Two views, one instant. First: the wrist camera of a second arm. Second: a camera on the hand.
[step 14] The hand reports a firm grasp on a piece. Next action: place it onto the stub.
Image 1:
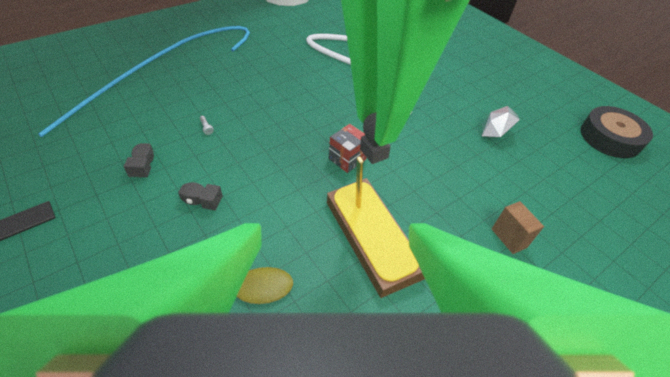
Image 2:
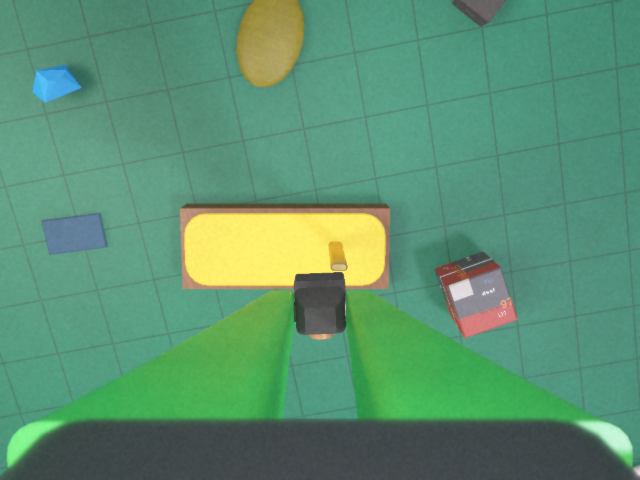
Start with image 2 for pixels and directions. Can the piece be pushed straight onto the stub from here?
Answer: Not yet. Twist the piece 2.4° clockwise, as seen from its tail end. Shift the piece 0.007 m right and 0.007 m toward the top of the picture. Then push it straight on.
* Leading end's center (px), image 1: [374, 153]
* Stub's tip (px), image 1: [360, 159]
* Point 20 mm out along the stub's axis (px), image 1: [360, 138]
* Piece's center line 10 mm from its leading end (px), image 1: [375, 142]
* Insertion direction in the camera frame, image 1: [0.02, 0.62, 0.79]
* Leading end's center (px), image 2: [320, 291]
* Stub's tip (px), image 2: [339, 267]
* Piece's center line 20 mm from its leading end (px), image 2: [320, 309]
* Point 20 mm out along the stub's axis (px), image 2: [341, 279]
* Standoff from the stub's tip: 0.009 m
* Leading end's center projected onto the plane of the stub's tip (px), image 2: [320, 286]
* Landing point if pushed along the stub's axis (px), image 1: [373, 162]
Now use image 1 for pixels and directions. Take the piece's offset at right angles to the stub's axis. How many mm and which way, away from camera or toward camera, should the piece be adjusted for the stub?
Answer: 2 mm away from the camera.
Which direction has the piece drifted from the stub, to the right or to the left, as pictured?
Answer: It has drifted to the right.
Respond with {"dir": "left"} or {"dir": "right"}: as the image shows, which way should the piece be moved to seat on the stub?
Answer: {"dir": "left"}
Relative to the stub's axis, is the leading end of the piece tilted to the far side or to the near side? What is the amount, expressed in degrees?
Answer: 1.1° to the near side
